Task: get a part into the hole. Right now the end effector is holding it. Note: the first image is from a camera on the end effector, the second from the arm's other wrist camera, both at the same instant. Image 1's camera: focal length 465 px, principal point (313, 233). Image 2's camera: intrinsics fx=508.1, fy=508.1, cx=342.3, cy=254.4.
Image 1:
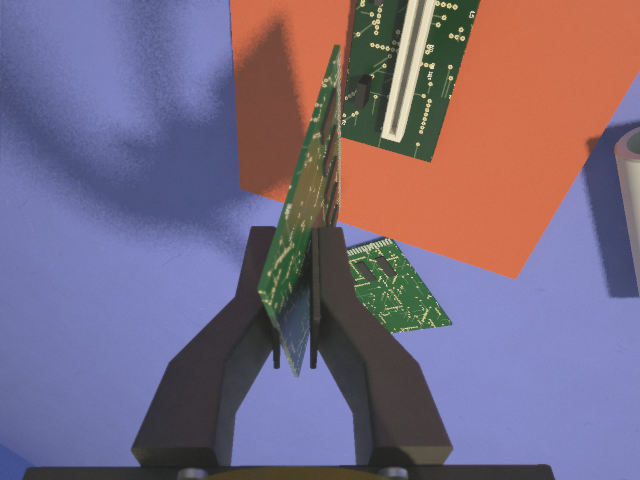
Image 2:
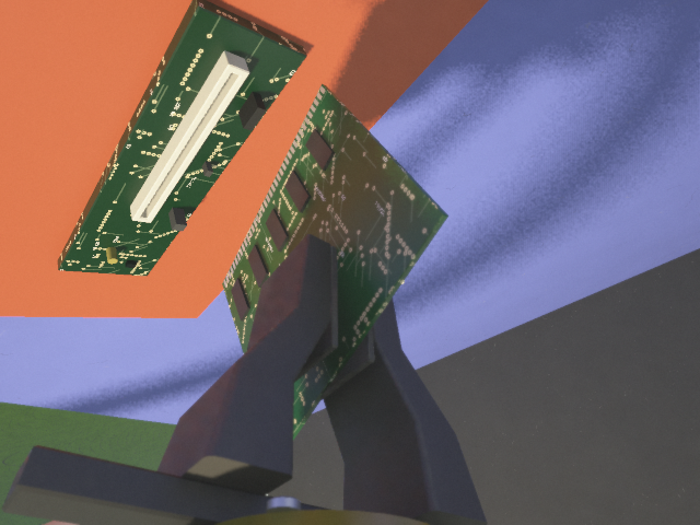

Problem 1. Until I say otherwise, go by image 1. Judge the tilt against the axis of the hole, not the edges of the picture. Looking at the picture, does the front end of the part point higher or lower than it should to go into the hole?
higher

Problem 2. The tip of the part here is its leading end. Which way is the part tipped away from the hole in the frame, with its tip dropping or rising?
rising

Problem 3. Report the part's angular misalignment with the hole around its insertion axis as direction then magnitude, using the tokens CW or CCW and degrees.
CCW 1.9

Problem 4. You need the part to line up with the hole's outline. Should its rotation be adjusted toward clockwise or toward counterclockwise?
It should be adjusted toward clockwise.

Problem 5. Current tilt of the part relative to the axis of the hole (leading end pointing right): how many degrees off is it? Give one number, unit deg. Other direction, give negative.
-7.8

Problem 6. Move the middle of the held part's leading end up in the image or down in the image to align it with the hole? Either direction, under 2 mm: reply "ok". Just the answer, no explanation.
Up

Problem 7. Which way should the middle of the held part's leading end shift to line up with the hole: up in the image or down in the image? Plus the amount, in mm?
Up, 24 mm
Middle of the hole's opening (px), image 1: (412, 36)
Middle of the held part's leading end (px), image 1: (338, 141)
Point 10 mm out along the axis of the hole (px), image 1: (405, 47)
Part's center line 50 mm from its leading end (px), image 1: (301, 277)
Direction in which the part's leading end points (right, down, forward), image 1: [0.23, -0.86, 0.46]
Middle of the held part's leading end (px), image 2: (269, 193)
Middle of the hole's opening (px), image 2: (184, 155)
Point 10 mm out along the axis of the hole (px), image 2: (189, 176)
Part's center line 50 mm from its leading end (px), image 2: (321, 295)
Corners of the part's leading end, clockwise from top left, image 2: (319, 88), (323, 90), (227, 280), (223, 280)
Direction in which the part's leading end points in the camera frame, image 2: [-0.37, -0.60, 0.71]
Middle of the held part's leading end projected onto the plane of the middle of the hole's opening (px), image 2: (243, 116)
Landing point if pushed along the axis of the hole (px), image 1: (370, 95)
